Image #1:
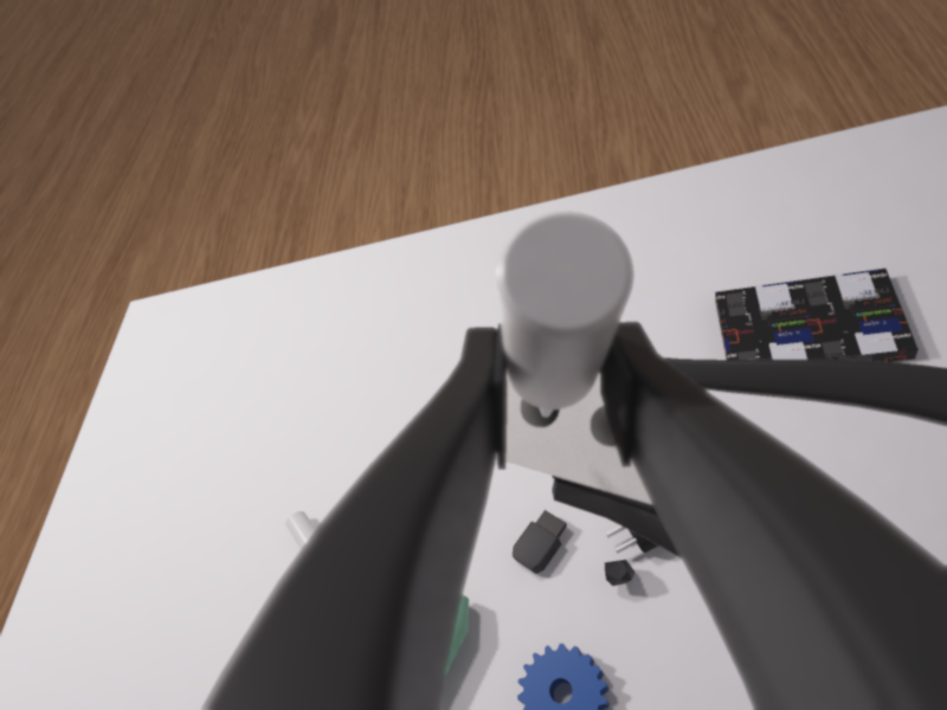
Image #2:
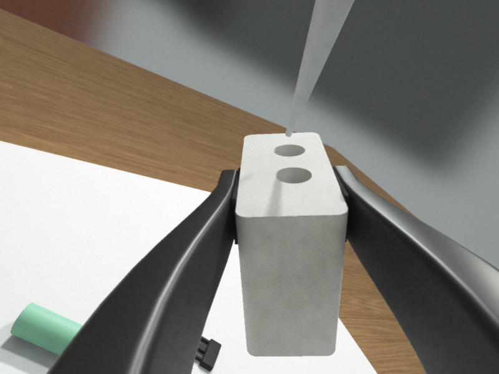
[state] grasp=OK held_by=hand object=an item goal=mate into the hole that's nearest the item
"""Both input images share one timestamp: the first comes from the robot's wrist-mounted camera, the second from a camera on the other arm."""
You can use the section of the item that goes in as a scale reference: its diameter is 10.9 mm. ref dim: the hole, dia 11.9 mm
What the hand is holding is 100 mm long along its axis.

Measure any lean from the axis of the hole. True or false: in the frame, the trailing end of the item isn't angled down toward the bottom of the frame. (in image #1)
True
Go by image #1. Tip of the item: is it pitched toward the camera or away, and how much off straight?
Away, 17.8°
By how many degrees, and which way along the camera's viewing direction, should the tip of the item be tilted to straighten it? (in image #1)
17.8° toward the camera
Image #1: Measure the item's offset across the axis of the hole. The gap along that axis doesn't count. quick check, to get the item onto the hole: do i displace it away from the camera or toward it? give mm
away from the camera, 4.0 mm
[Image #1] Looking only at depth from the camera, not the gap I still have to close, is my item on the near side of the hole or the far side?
It's on the near side.
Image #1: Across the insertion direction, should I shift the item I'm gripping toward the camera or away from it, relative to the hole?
I should shift it away from the camera.
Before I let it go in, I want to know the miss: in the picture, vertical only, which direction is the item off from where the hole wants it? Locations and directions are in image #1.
Down
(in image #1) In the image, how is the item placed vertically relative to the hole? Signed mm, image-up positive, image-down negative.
-1.7 mm
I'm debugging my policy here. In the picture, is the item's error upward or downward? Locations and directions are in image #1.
Downward
